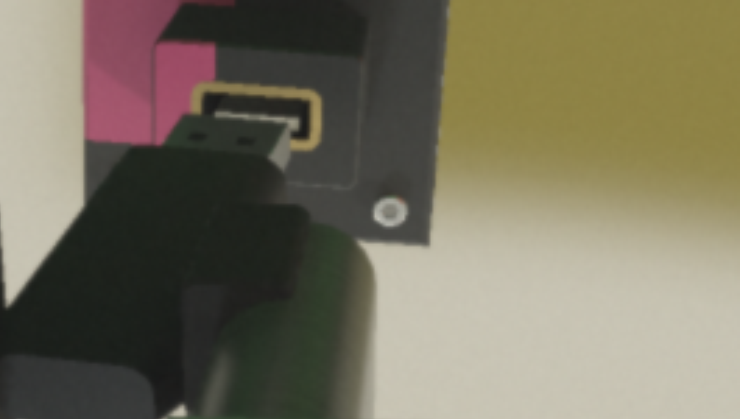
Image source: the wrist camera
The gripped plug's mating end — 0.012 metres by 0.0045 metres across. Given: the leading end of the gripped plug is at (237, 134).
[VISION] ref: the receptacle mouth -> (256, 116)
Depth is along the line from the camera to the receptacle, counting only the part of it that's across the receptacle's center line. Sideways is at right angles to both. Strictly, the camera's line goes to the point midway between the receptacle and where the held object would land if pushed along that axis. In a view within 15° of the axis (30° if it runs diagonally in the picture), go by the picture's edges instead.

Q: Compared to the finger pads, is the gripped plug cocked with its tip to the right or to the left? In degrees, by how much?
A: right, 9 deg

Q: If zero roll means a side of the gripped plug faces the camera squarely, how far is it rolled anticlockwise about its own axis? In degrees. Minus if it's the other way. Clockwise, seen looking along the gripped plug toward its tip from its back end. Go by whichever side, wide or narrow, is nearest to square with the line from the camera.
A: 30

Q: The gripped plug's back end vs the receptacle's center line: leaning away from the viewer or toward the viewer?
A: away

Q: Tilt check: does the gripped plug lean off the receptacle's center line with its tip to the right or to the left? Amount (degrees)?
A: right, 5 deg
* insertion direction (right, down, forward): [-0.01, -0.38, 0.93]
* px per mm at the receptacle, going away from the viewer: 8.2
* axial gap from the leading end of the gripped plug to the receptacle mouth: 8.4 mm
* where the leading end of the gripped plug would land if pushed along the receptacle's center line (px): (246, 111)
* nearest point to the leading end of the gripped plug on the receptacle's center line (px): (247, 139)
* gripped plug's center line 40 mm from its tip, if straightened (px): (176, 284)
